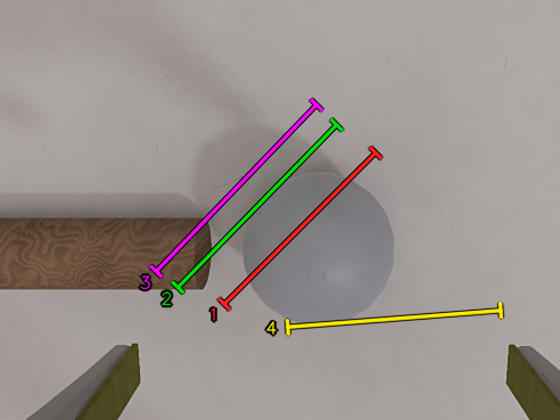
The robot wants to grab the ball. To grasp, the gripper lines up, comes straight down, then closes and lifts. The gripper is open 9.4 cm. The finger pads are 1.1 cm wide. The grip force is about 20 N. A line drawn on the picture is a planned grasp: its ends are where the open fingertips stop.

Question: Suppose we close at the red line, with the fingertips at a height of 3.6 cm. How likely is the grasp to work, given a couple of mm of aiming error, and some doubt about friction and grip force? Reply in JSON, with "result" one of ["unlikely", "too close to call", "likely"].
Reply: {"result": "likely"}
